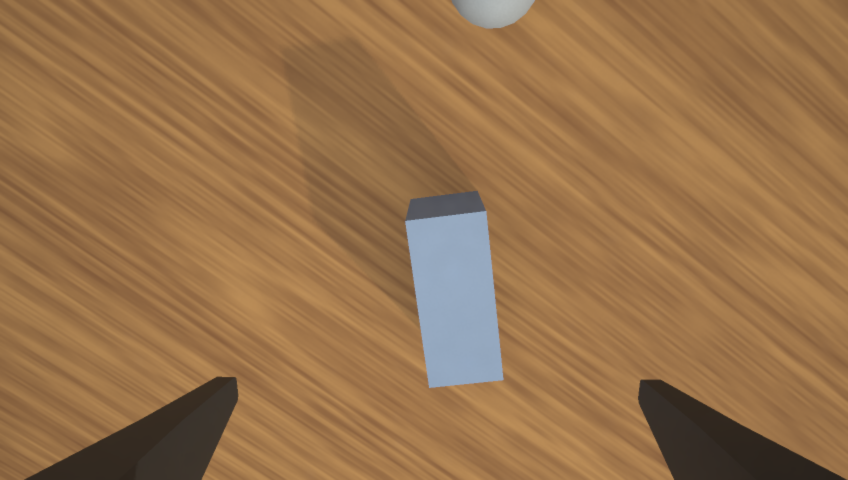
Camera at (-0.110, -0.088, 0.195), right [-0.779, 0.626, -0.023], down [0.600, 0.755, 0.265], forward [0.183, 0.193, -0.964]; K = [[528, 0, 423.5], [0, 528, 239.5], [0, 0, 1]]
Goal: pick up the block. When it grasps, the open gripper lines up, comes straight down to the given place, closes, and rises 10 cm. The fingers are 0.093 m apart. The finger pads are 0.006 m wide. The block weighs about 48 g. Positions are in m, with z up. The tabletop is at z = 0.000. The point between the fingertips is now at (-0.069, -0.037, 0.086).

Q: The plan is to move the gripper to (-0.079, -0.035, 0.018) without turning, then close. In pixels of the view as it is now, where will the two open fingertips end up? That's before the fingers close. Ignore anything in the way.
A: (329, 275) and (593, 275)

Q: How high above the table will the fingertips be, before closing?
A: 0.018 m

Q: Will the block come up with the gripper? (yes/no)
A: yes

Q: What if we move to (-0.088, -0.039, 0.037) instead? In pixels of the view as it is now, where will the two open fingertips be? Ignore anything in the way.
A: (331, 267) and (628, 268)

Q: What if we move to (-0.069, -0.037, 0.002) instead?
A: (316, 270) and (557, 271)

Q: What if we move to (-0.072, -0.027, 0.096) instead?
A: (263, 436) and (692, 439)
